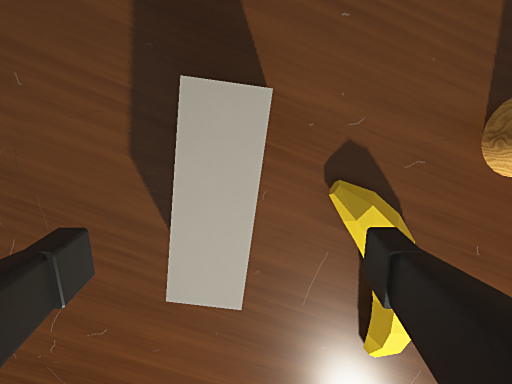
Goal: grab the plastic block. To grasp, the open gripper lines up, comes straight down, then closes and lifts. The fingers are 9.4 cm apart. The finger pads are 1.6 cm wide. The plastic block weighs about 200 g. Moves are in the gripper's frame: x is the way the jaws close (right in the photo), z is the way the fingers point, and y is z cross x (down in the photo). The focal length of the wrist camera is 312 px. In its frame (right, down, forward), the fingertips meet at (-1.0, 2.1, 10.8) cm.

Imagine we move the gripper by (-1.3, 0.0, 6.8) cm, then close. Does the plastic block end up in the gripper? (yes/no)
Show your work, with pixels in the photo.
Open fingertips: (131, 196) and (300, 195)
Their height above the table: 2.7 cm
Way in: clear.
The fingers overlap it by 1.9 cm from their tips.
Width at the pads: 4.3 cm
Once gripped, the pads press on it about 5° from head-on.
Weight: about 200 g
Center of mass: (219, 192), 0.1 cm horizontally from the middle of where it's gripped
The pads can hold that.
Answer: yes

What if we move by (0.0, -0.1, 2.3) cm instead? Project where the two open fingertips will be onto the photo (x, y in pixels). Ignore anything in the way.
(119, 225) and (346, 225)

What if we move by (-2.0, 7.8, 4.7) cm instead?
(119, 340) and (286, 339)

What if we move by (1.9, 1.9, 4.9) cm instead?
(183, 241) and (366, 241)
